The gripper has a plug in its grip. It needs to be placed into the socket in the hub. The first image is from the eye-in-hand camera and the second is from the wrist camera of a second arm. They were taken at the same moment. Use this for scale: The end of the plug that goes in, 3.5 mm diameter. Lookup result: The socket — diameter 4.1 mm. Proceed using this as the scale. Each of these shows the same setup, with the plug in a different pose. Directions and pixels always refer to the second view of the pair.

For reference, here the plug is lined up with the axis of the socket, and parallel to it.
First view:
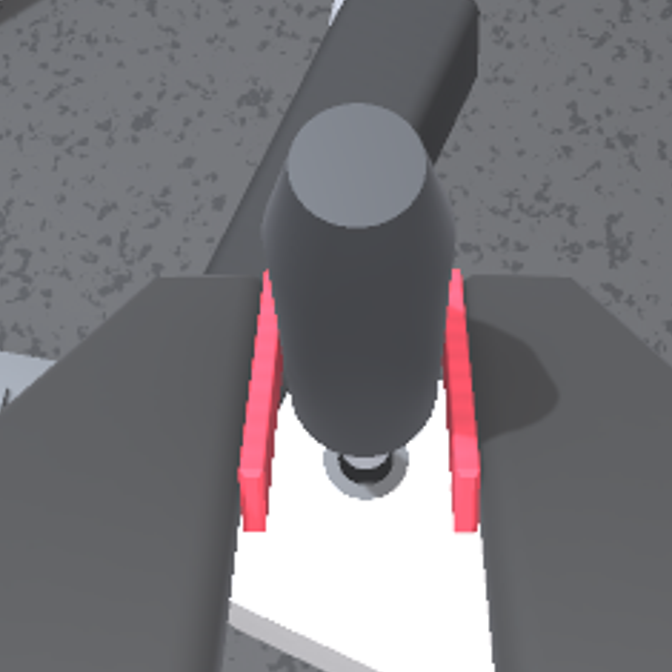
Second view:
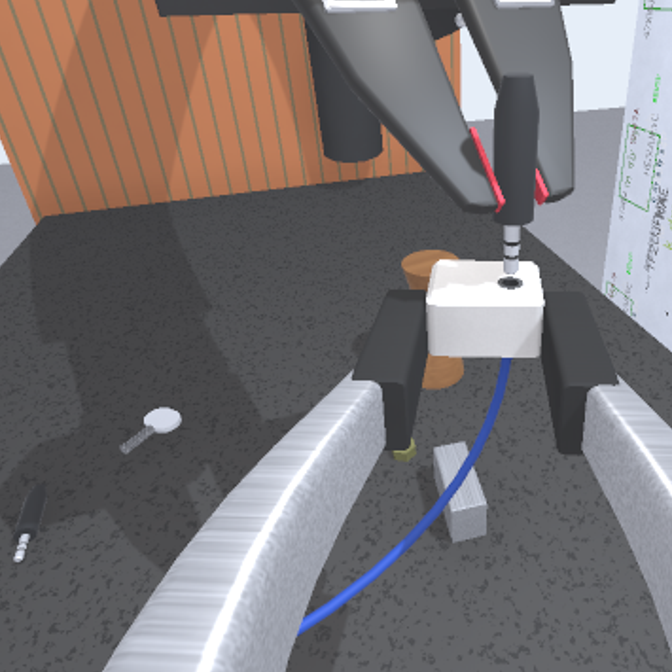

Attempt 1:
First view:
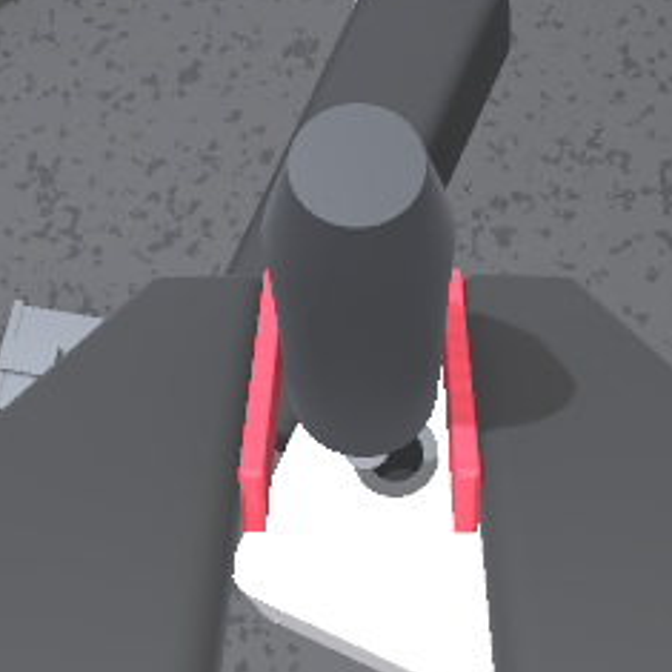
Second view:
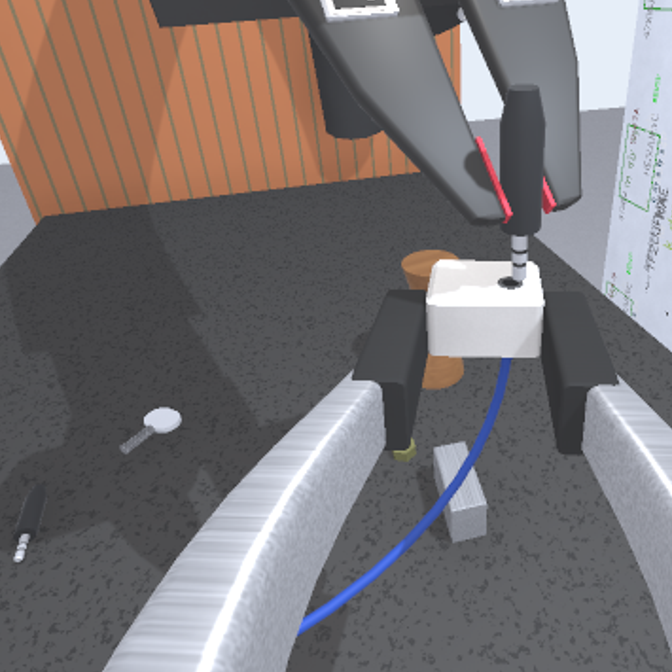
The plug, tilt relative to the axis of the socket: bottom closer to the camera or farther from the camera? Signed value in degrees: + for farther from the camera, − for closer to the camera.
4
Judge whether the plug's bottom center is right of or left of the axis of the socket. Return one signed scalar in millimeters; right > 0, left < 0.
2
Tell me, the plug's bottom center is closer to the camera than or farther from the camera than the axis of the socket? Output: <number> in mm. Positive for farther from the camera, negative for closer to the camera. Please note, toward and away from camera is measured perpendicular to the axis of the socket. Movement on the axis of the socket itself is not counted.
1
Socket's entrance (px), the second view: (510, 282)
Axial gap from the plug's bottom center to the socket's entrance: 1 mm

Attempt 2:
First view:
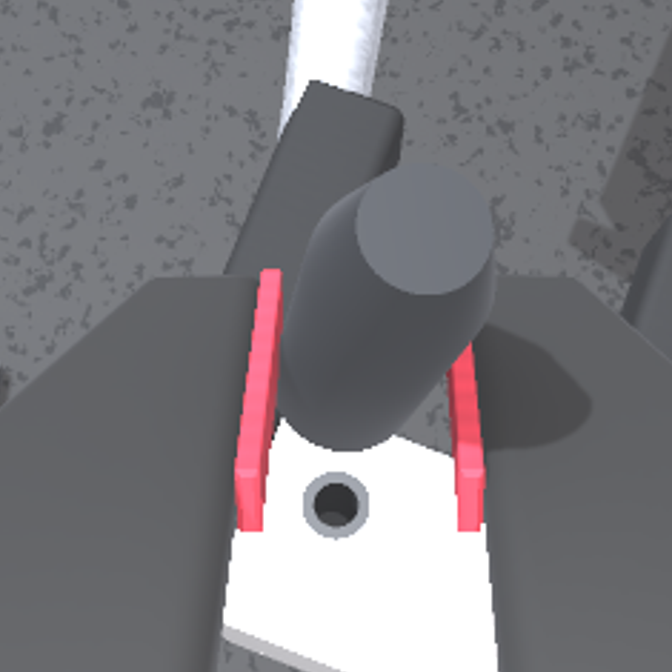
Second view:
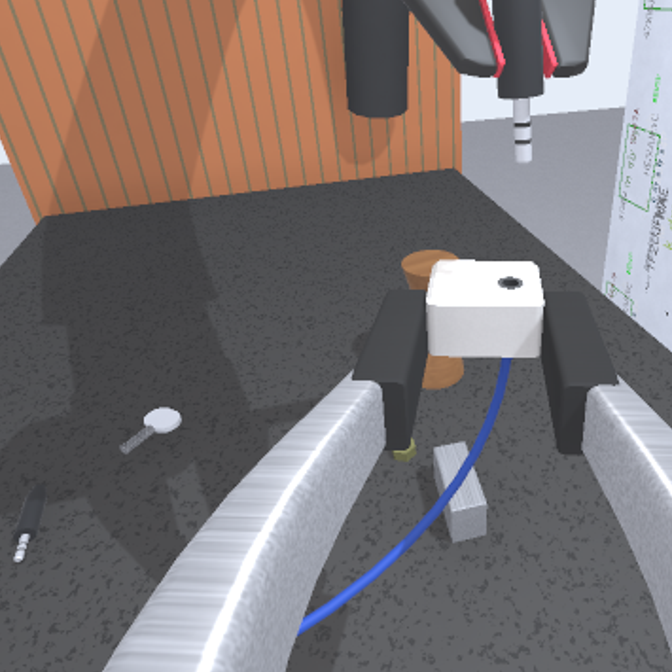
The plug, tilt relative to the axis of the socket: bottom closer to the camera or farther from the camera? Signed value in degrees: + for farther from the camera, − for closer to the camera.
-1
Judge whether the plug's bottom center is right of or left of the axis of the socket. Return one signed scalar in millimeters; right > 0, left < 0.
2
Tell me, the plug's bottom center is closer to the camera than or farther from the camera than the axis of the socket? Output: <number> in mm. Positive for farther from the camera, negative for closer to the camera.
1
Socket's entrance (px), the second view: (510, 282)
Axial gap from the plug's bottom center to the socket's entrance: 30 mm
